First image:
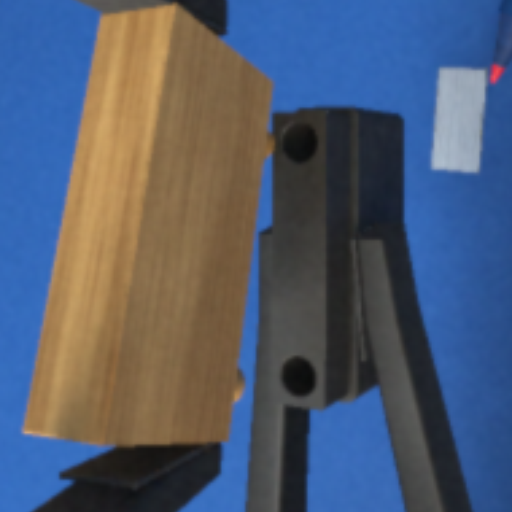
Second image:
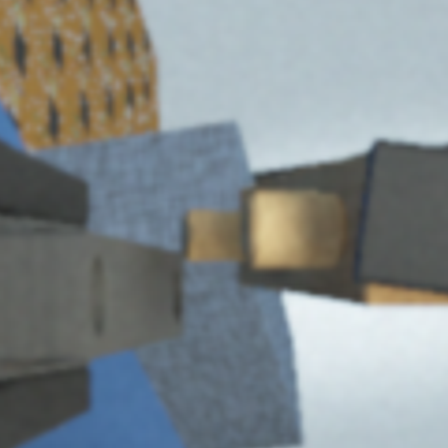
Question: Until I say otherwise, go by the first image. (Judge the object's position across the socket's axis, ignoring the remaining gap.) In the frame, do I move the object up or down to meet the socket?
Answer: down
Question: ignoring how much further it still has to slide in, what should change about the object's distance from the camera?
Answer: make it closer
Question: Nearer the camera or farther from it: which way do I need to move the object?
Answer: Nearer the camera.
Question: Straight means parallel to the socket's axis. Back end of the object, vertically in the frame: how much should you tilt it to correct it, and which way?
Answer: 16°, down
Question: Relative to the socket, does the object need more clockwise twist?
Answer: Yes.
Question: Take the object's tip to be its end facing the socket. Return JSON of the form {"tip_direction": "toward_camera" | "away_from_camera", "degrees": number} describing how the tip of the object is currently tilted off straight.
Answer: {"tip_direction": "away_from_camera", "degrees": 5}
